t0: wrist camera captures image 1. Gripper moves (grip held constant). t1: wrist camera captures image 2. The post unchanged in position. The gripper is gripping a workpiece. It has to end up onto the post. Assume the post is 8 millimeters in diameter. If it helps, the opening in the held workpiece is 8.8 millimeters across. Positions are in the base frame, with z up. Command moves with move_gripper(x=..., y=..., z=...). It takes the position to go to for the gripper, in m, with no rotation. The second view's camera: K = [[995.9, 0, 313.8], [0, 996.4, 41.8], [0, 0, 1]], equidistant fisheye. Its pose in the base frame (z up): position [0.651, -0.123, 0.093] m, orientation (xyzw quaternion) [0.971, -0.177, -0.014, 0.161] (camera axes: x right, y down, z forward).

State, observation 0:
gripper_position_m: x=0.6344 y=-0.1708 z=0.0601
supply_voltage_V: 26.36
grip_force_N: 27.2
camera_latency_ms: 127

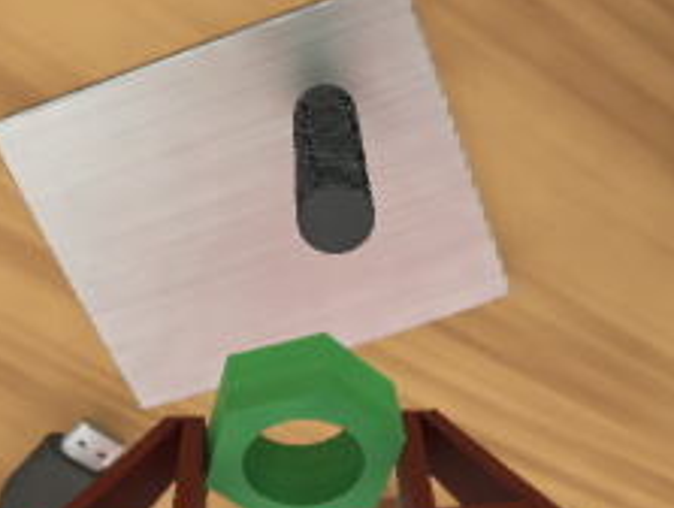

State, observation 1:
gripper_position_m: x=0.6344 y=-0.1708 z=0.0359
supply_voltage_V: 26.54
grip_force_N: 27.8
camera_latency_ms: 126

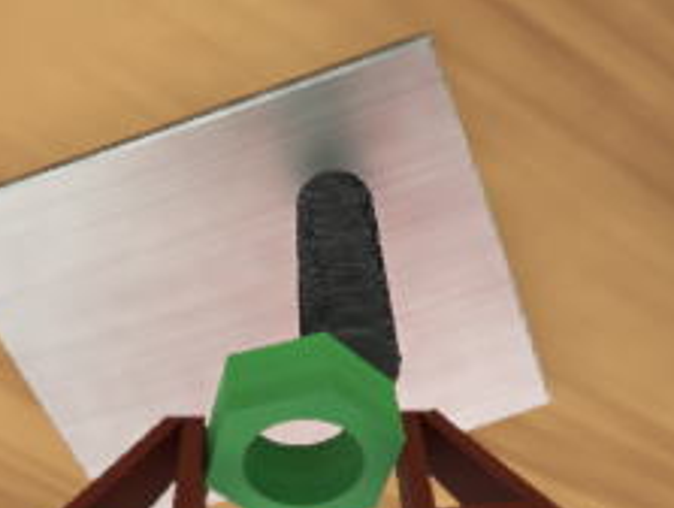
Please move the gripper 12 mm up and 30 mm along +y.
move_gripper(x=0.6344, y=-0.1408, z=0.0479)
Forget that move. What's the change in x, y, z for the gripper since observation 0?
x=0.0000 y=0.0000 z=-0.0242
